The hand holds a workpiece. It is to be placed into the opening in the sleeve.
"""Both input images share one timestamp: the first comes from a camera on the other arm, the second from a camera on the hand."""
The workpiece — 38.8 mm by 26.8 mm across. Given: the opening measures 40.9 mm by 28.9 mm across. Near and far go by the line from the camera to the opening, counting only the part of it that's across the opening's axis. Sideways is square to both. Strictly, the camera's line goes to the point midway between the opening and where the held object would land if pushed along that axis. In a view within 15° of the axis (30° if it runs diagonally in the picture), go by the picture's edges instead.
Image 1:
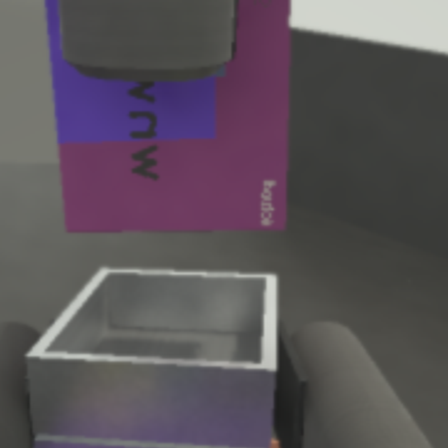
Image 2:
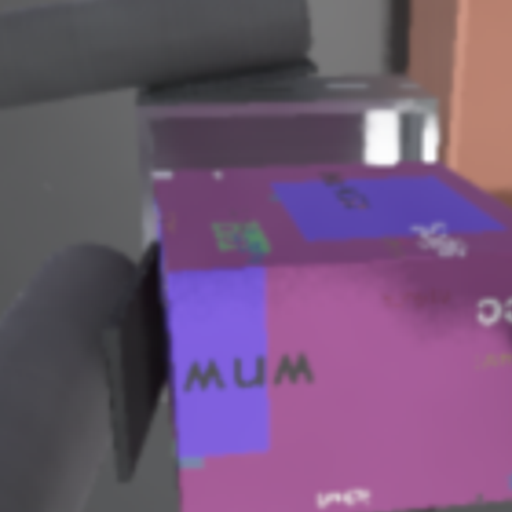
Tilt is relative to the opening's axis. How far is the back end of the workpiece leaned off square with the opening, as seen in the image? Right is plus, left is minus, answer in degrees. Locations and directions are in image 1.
-2.2°

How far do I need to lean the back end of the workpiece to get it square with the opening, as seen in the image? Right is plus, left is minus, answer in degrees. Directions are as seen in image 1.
2.2°

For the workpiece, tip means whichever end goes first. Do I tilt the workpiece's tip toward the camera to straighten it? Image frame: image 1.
No.

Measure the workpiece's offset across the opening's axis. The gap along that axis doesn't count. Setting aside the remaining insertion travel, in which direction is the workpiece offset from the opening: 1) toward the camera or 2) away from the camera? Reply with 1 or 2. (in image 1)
1

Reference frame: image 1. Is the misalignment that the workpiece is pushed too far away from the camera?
No

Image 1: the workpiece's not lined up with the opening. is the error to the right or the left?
to the right
